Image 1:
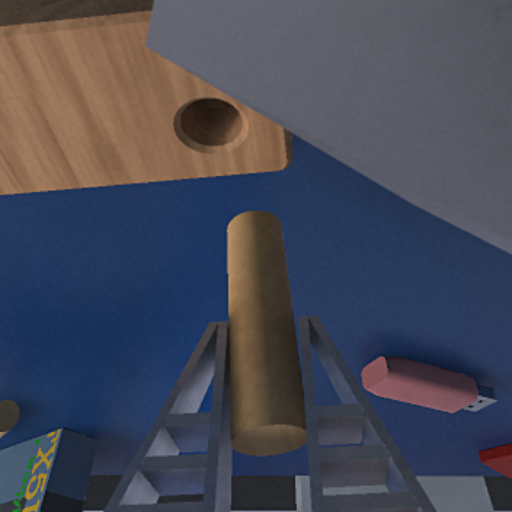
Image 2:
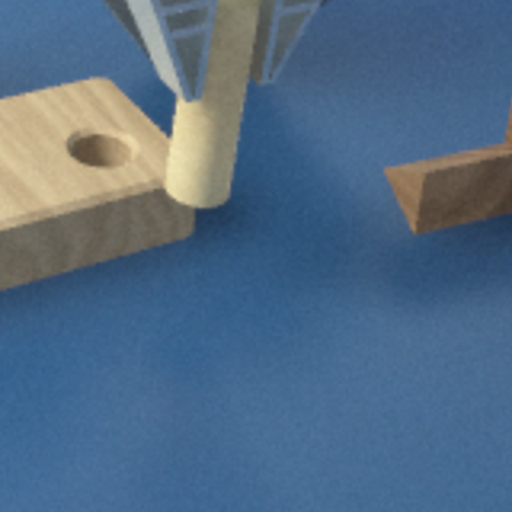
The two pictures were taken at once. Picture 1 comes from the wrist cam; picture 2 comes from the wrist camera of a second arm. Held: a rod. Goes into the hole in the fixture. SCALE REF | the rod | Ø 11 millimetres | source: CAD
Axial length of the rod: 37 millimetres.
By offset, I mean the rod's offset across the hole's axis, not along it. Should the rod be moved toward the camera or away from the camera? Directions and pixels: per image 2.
away from the camera

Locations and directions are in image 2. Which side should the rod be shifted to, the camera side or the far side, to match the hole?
The far side, 17 mm.

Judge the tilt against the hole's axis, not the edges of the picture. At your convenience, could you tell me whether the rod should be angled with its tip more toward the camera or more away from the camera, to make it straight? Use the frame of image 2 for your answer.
Away

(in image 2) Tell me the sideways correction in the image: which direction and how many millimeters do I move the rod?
Left, 17 mm

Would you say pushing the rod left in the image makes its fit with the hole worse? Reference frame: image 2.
No

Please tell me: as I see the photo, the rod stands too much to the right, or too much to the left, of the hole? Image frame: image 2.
Too much to the right

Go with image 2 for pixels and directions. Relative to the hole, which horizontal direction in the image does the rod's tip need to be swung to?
Right

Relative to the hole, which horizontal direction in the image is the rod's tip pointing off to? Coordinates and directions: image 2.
Left
